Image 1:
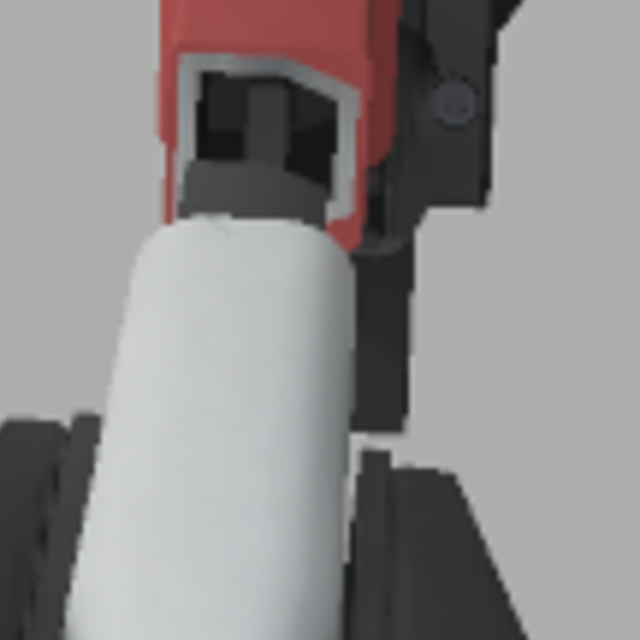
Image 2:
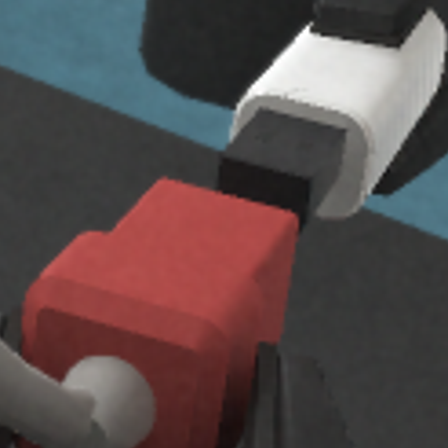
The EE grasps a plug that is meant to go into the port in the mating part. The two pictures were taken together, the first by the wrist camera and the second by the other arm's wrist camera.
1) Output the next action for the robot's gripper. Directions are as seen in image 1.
It's lined up and straight, so guide it straight in.
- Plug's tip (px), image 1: [255, 234]
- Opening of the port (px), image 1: [265, 146]
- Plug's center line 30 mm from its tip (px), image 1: [219, 529]
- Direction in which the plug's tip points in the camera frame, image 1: [0.04, -0.22, 0.97]
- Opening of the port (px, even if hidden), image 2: [218, 260]
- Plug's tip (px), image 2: [259, 205]
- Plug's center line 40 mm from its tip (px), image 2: [372, 60]
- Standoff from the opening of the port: 11.5 mm
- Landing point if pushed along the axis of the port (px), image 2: [217, 260]
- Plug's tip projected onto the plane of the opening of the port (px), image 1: [265, 145]
